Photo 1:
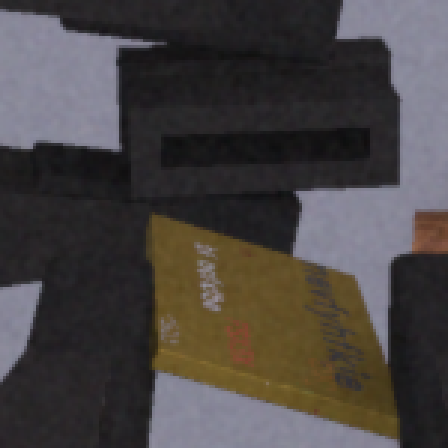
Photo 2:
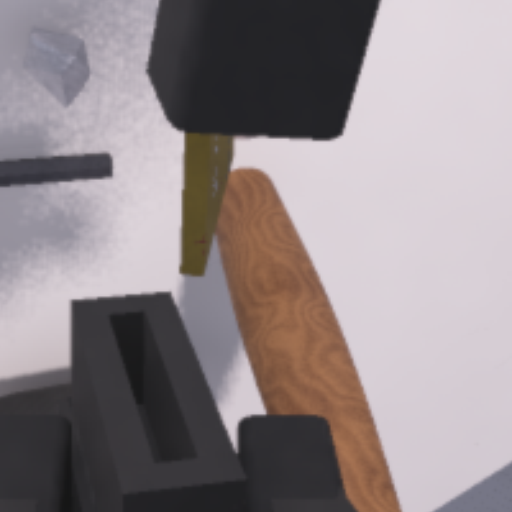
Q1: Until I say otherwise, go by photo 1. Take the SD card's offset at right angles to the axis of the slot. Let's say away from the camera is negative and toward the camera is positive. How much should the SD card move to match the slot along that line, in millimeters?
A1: +3.7 mm
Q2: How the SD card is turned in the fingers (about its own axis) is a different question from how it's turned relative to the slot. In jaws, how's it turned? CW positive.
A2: +21°
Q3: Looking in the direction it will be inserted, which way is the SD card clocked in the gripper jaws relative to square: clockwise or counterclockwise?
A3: Clockwise
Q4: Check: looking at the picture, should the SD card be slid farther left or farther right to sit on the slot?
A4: Farther right
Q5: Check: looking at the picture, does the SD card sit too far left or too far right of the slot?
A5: Too far left
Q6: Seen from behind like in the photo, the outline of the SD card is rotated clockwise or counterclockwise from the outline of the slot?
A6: clockwise
